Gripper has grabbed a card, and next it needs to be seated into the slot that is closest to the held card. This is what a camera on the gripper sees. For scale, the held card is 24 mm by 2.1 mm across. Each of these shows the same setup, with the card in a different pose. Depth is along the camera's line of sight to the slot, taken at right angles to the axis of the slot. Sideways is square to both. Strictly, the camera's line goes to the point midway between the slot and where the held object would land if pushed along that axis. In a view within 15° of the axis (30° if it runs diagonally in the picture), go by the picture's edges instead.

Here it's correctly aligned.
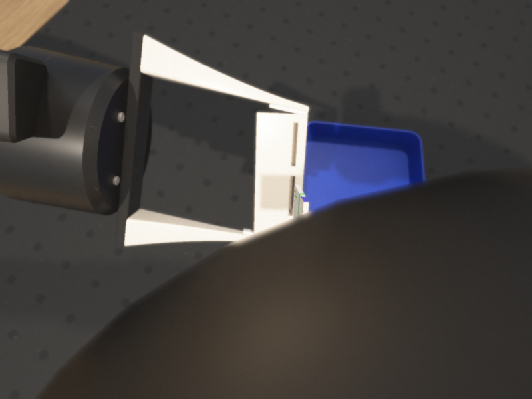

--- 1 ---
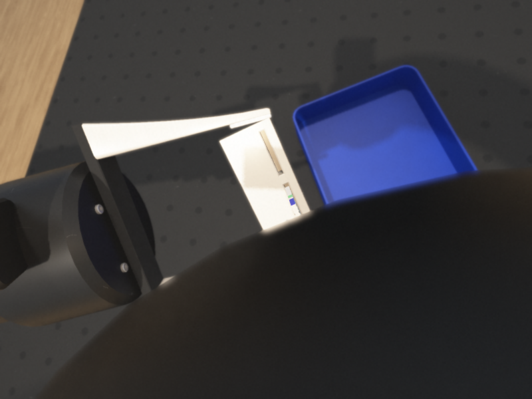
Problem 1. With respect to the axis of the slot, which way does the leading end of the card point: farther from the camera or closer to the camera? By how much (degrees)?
0 deg

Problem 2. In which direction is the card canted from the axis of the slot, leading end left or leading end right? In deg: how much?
0 deg

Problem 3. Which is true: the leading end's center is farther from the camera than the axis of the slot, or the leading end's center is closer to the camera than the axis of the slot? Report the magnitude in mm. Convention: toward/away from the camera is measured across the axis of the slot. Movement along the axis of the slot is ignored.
farther, 0.1 mm
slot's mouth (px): (294, 204)

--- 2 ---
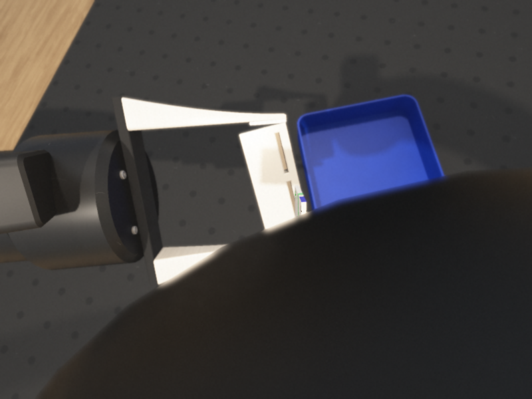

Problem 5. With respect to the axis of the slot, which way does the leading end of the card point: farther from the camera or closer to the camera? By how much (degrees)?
farther, 1 deg

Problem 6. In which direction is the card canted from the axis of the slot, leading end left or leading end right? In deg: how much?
right, 1 deg

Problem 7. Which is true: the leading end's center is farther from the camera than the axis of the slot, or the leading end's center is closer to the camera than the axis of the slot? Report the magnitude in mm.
closer, 4.3 mm
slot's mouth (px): (293, 200)

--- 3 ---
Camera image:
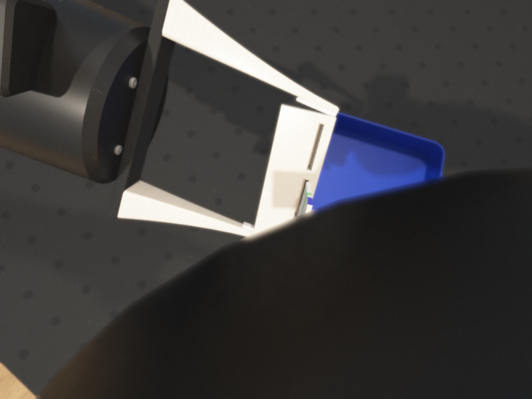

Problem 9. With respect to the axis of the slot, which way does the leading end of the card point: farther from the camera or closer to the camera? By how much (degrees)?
farther, 1 deg

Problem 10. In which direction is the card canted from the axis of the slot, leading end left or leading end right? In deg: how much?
right, 3 deg

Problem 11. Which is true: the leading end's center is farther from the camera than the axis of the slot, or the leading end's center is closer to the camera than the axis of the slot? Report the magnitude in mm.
closer, 1.9 mm
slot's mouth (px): (300, 201)

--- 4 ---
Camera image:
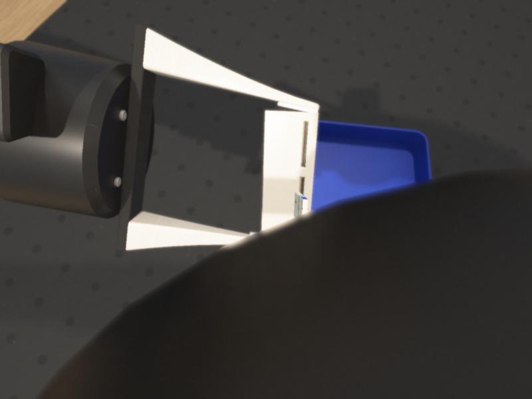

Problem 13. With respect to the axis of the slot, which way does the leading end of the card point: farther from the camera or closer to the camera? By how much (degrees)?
farther, 8 deg

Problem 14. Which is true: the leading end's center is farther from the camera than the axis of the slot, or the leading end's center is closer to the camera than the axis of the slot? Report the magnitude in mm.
farther, 2.8 mm
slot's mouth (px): (301, 198)

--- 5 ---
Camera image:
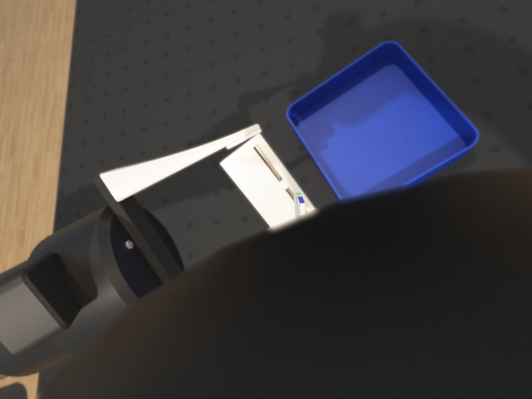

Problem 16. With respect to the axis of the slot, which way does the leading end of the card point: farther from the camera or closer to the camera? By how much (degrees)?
closer, 1 deg

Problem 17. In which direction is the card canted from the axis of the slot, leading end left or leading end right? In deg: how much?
right, 1 deg

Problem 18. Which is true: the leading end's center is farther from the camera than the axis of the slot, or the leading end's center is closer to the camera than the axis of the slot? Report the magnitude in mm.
closer, 6.3 mm
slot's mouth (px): (299, 204)
